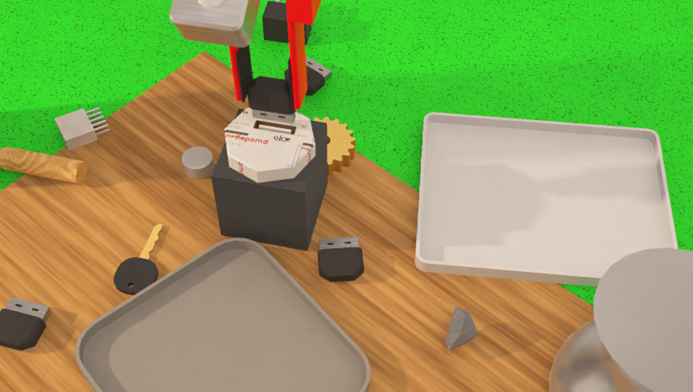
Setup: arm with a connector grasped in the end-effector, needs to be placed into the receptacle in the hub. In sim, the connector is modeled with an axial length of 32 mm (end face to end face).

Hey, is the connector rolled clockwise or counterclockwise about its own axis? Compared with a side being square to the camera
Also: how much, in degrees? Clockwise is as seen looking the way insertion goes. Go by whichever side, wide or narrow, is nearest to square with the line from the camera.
clockwise, 19 degrees
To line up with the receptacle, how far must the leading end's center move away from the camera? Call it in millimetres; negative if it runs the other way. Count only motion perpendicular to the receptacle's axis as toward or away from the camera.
+1
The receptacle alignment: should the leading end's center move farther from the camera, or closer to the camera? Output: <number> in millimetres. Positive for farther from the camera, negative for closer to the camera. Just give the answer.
+1
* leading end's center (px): [274, 117]
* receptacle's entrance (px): [274, 127]
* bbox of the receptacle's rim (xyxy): [253, 120, 296, 134]
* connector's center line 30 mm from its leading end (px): [271, 83]
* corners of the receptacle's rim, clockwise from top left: [256, 120], [296, 126], [293, 134], [253, 128]
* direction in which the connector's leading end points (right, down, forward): [0.01, 0.63, 0.78]
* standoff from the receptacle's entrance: 11 mm
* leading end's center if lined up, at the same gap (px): [274, 115]
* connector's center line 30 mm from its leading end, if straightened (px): [271, 83]
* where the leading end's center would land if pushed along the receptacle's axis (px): [275, 128]
